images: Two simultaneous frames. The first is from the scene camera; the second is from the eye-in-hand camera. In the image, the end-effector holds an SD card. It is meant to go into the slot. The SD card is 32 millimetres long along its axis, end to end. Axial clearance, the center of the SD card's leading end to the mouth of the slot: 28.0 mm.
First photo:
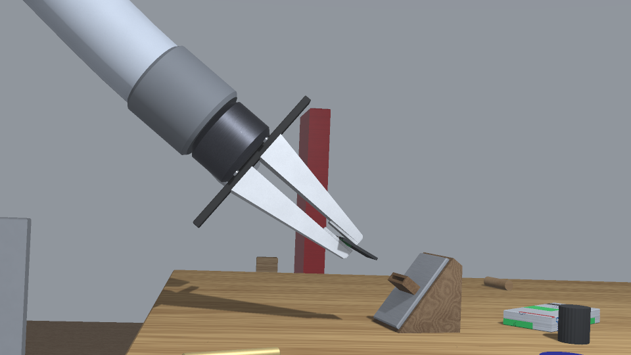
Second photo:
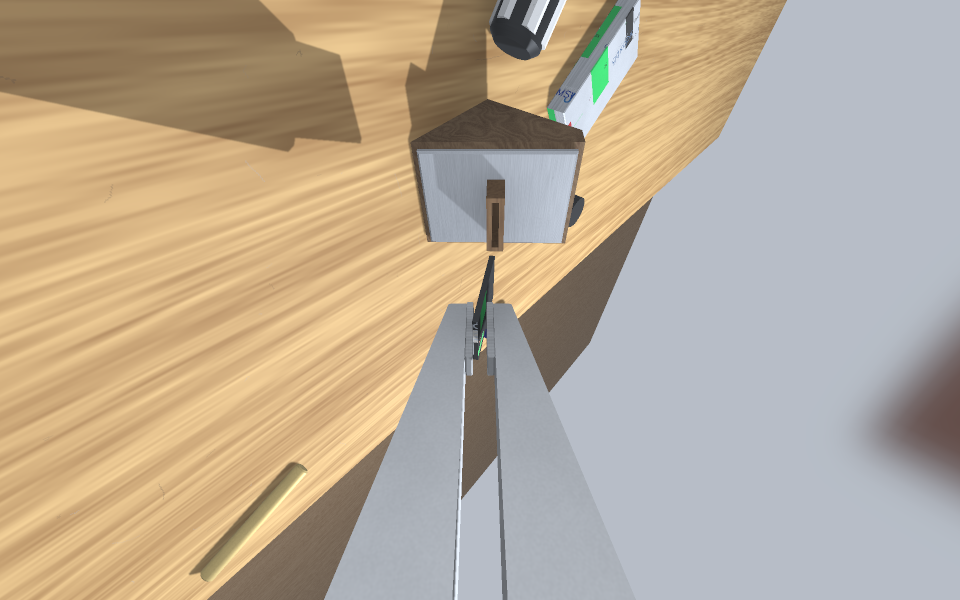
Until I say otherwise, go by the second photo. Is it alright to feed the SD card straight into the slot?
No. Tilt the SD card's tail end 9° right, pivoting on its leading end. Move the SD card 1.0 mm right and 2.8 mm closer to the camera. Then guide it straight in.
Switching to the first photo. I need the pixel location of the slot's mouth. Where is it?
(397, 278)
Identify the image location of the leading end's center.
(372, 257)
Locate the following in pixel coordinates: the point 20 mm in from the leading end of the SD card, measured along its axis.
(351, 245)
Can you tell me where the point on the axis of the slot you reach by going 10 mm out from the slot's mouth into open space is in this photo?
(388, 270)
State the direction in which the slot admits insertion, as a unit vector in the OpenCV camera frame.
[0.74, 0.64, 0.22]
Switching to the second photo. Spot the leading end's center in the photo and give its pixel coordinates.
(491, 277)
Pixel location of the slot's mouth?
(495, 226)
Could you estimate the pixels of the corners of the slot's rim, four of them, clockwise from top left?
(491, 203), (499, 203), (498, 247), (491, 247)
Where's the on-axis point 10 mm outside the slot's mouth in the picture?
(494, 241)
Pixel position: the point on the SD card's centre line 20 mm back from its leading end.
(482, 315)
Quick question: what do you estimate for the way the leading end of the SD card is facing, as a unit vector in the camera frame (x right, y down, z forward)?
[0.19, -0.75, 0.63]
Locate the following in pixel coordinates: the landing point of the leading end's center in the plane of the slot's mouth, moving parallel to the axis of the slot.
(492, 231)
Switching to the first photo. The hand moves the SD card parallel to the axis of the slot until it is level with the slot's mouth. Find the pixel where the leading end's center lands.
(398, 279)
